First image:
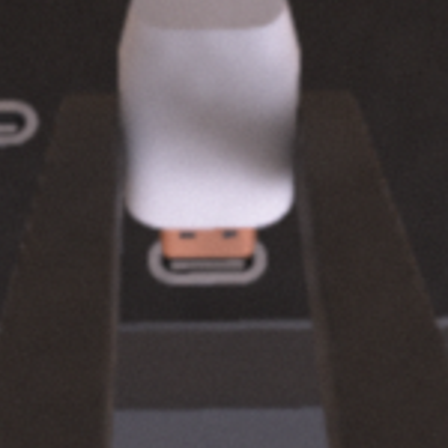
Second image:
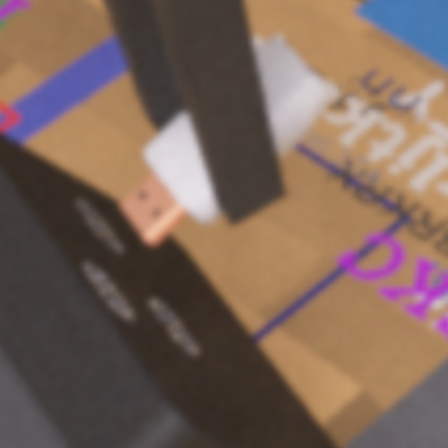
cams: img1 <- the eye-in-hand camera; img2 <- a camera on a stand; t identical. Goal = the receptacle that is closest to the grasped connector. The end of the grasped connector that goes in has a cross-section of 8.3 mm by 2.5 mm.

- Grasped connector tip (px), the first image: (208, 247)
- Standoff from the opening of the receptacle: 9.9 mm
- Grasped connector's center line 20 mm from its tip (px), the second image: (247, 120)
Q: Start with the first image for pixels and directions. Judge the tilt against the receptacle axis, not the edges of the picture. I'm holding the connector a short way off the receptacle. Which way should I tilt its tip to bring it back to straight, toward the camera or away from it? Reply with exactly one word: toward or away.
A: away
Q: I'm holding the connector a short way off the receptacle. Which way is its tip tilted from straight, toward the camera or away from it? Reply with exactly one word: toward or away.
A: toward
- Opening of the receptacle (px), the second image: (108, 291)
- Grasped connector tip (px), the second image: (136, 225)
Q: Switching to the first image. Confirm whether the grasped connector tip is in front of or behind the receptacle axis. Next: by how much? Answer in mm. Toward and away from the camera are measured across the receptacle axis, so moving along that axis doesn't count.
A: 5.3 mm in front
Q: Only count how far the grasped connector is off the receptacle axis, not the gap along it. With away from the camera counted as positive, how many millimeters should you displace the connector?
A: 5.3 mm
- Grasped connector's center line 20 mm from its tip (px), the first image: (208, 91)
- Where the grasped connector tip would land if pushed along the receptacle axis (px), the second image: (85, 278)
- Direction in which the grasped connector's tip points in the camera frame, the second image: [-0.73, 0.67, 0.15]
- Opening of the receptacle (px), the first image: (207, 259)
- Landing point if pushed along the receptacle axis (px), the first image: (207, 309)
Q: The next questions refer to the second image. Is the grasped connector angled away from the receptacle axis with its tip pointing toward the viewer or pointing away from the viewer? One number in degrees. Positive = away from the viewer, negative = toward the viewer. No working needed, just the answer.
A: -3
